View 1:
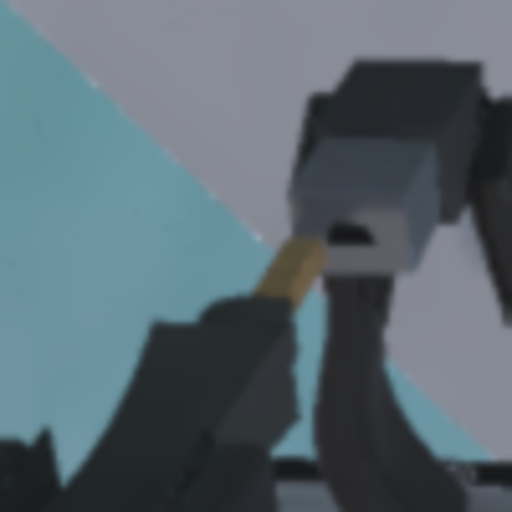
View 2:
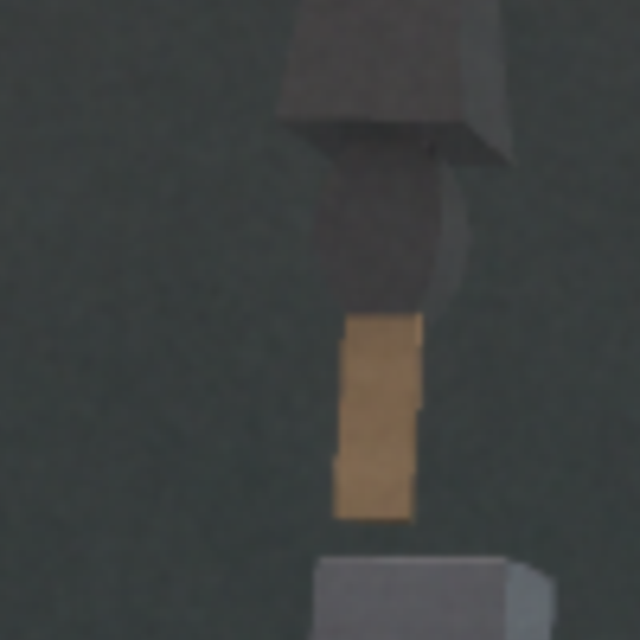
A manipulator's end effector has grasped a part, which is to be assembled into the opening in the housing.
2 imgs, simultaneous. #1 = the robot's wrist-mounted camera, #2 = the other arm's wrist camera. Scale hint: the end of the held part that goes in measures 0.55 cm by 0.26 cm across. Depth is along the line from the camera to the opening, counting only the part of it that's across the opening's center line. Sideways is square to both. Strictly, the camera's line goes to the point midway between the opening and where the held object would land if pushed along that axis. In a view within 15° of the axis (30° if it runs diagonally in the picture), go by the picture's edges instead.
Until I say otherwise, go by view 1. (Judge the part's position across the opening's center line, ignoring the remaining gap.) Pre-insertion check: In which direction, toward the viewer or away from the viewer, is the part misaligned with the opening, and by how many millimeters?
Away from the viewer, 3 mm
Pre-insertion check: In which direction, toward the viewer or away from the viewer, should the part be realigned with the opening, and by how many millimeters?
Toward the viewer, 3 mm
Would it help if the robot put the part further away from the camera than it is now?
No
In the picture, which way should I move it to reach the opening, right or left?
right
